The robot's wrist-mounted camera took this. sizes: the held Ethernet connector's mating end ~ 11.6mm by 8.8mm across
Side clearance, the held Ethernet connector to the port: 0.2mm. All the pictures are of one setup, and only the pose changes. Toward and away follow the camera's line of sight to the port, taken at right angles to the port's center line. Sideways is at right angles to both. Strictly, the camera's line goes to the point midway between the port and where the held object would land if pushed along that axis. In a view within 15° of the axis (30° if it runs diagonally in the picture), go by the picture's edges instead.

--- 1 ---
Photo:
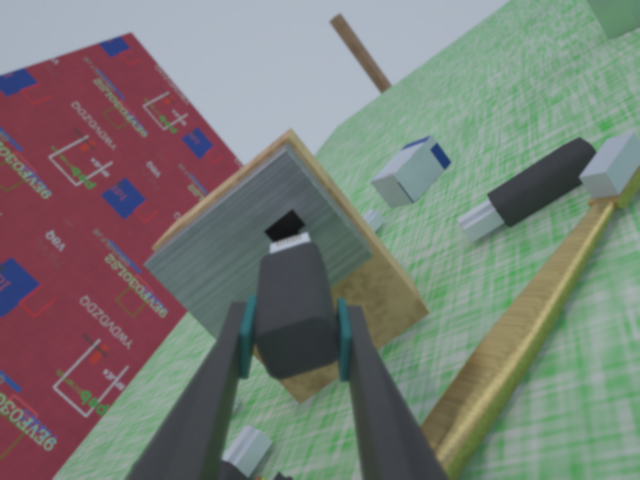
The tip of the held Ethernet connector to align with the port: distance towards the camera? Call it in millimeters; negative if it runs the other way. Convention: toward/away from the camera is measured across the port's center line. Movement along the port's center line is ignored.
2.9
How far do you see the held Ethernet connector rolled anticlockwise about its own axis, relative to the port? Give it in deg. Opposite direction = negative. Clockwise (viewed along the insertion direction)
-20
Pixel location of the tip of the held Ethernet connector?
(292, 247)
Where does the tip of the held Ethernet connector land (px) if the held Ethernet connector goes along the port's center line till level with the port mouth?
(293, 237)
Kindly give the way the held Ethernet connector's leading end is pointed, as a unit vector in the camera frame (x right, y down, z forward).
[-0.07, -0.35, 0.93]
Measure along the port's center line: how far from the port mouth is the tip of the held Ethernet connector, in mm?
10.1 mm

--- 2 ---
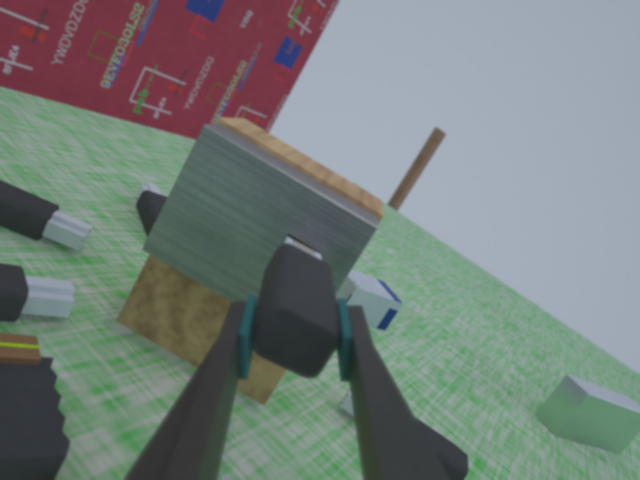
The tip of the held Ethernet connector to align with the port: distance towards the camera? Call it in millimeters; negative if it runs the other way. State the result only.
0.0
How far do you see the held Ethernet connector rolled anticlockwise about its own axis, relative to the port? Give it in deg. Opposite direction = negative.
0
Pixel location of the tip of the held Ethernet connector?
(298, 254)
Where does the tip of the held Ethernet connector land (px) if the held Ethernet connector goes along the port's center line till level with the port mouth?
(299, 253)
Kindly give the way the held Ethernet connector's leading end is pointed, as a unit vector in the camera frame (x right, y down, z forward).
[-0.03, -0.30, 0.95]
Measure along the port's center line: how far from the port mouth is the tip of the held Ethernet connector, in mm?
1.7 mm
